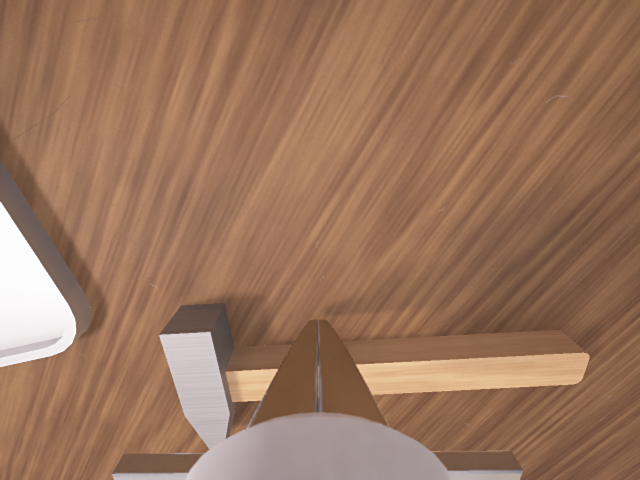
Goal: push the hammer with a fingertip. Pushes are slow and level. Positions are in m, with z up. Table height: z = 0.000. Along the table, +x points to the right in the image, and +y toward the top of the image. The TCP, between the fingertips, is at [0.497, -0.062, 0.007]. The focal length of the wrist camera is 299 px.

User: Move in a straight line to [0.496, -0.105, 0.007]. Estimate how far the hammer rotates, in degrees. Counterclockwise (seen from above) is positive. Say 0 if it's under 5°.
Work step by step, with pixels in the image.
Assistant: The push goes from [318, 323] to [316, 386].
In the image, it goes mostly down.
The center of mass is at [232, 373]. Projected to the push's height, it's at [234, 367].
The push's line passes right of the center of mass.
Pushing down, right of the center of mass, turns it clockwise.
Answer: -25
